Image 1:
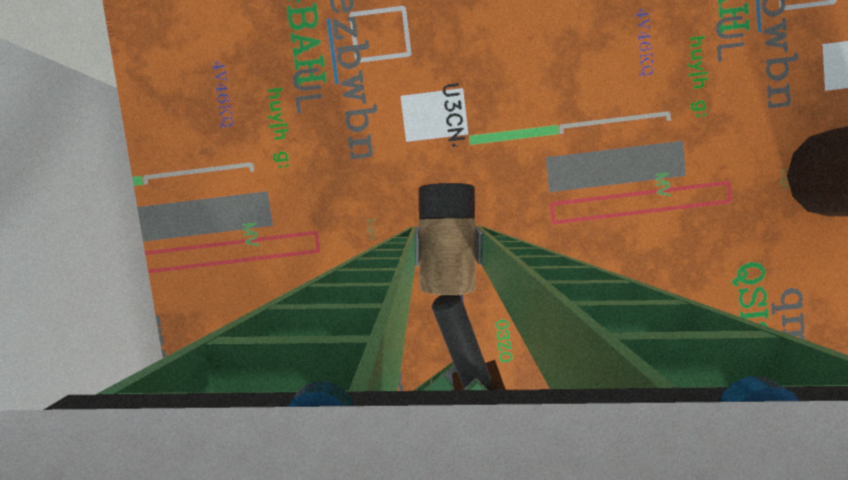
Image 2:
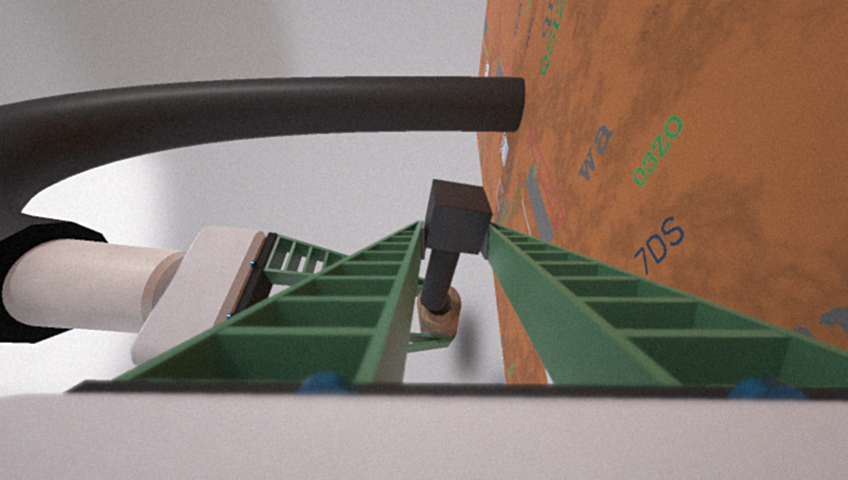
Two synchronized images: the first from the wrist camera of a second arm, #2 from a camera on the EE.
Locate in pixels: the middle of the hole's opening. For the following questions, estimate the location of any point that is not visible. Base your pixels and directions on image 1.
[447, 288]

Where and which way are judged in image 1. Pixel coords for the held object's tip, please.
[444, 298]

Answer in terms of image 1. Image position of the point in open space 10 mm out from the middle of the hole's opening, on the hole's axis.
[447, 309]

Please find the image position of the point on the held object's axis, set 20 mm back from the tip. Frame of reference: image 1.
[458, 334]

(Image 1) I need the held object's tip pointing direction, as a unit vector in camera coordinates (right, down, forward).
[-0.34, -0.91, -0.21]

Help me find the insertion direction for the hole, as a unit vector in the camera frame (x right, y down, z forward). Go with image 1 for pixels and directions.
[-0.01, -1.00, -0.03]

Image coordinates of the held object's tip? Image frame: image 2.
[432, 302]

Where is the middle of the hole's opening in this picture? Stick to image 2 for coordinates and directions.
[439, 302]

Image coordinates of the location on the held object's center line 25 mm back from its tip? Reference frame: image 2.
[440, 271]

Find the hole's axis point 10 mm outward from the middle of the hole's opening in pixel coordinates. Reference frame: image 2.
[439, 295]

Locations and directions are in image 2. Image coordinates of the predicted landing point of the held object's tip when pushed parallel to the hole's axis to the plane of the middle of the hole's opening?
[432, 304]

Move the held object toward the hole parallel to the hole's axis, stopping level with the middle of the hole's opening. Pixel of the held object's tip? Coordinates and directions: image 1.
[444, 290]

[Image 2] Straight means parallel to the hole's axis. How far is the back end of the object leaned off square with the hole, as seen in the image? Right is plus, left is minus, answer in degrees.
11°

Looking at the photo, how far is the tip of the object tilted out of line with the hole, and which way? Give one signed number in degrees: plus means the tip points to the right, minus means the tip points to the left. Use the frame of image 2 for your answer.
-11°

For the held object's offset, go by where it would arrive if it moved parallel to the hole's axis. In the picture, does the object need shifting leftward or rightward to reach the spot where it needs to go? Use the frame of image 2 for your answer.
It needs shifting rightward.

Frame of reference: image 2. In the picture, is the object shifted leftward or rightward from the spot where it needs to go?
It's shifted leftward.

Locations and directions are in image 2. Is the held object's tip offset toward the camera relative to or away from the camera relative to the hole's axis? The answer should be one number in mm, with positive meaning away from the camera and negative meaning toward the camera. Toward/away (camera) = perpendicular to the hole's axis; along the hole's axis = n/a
-1.4

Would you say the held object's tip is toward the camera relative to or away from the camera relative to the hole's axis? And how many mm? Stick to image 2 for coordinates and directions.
1.4 mm toward

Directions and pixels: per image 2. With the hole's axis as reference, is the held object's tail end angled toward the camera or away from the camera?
Away

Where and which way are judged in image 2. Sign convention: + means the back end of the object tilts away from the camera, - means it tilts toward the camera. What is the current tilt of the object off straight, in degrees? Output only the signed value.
+19

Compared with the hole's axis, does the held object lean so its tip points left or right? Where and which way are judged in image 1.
Left

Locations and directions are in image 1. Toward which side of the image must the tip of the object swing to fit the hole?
Right
